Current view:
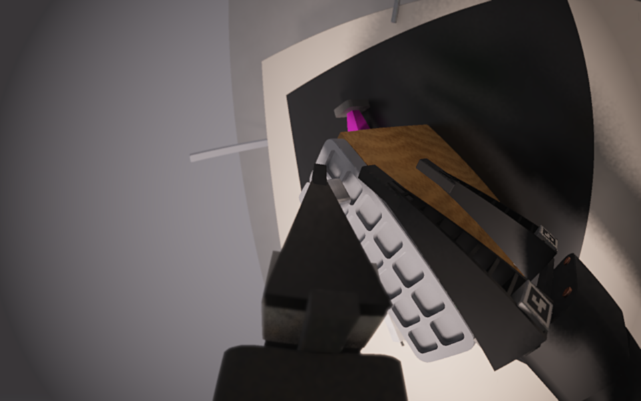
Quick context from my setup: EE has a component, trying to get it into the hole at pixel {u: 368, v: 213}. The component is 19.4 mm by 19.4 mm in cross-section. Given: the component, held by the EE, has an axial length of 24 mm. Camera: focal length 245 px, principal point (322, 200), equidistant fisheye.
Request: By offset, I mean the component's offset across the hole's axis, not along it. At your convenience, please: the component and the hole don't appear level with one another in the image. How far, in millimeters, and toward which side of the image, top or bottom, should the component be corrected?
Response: Toward the bottom, 15.7 mm
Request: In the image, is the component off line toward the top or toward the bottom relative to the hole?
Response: Toward the top
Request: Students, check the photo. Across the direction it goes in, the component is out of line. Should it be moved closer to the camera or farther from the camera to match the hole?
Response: Closer
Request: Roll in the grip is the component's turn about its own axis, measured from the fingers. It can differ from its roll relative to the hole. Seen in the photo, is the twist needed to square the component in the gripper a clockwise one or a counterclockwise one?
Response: It's a counterclockwise twist.
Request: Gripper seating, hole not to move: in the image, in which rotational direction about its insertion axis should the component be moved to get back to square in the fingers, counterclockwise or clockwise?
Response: Counterclockwise
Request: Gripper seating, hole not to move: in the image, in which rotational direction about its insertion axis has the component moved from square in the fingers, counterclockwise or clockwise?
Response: Clockwise
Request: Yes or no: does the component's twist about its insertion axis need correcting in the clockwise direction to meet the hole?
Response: No
